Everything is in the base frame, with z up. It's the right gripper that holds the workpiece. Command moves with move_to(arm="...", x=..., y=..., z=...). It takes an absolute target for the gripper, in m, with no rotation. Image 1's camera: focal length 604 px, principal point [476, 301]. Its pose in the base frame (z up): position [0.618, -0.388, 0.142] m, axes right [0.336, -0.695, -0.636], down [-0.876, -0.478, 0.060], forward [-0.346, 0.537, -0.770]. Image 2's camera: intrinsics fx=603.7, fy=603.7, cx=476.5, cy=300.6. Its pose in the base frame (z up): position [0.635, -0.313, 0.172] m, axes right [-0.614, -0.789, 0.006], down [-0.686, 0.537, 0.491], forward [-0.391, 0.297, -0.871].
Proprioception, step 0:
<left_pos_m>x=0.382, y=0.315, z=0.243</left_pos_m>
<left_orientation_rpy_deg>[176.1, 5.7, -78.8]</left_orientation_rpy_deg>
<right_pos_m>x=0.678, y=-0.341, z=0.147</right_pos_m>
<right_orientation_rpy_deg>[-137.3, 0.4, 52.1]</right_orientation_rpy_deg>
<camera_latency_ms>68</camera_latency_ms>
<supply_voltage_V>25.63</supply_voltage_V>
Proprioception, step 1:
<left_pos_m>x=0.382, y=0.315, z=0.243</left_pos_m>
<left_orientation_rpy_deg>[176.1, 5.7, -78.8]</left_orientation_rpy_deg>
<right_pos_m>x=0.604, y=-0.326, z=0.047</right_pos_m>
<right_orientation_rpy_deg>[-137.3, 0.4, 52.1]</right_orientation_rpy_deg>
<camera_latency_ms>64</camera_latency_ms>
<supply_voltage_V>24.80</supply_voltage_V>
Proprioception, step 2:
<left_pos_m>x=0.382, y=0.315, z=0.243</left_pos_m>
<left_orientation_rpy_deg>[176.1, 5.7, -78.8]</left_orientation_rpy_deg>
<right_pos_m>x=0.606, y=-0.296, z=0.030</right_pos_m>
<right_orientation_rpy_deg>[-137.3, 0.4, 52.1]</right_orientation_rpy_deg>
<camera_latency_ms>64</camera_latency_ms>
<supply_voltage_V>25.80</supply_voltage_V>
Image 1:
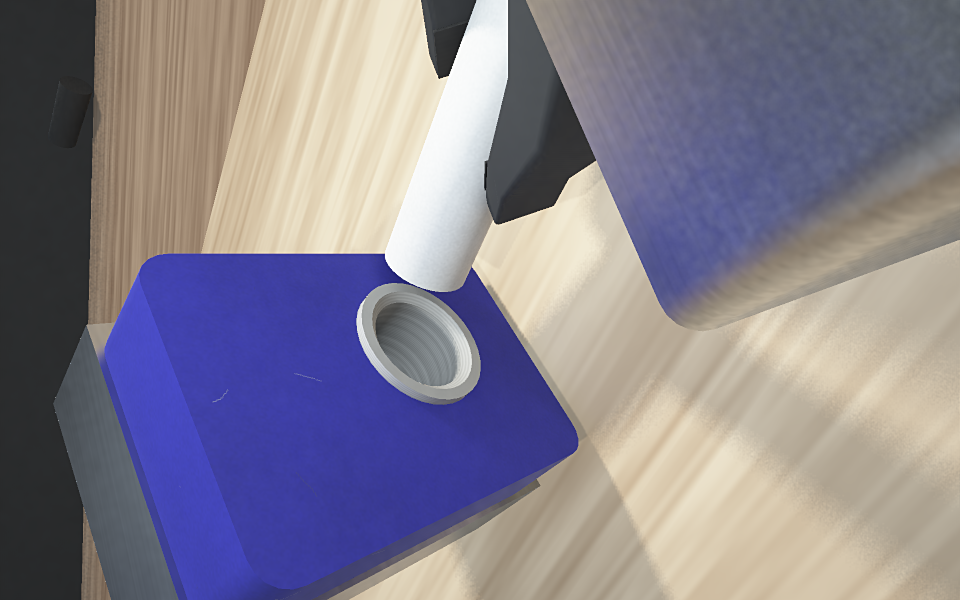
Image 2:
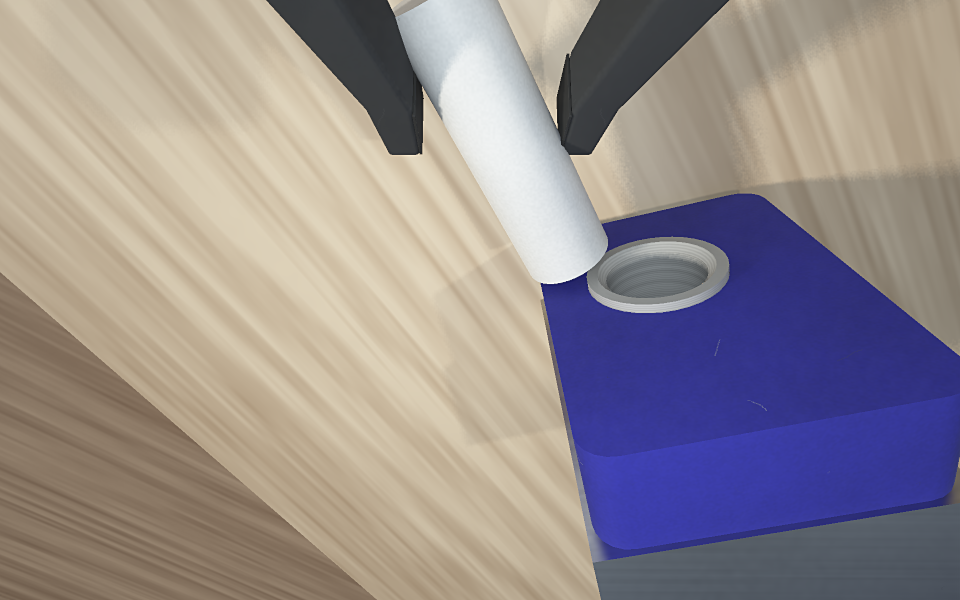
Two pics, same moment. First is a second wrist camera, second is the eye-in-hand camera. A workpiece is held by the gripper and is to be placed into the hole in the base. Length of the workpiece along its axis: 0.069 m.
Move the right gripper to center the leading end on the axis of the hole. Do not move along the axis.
move_to(arm="right", x=0.598, y=-0.314, z=0.041)

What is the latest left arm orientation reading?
[176.1, 5.7, -78.8]
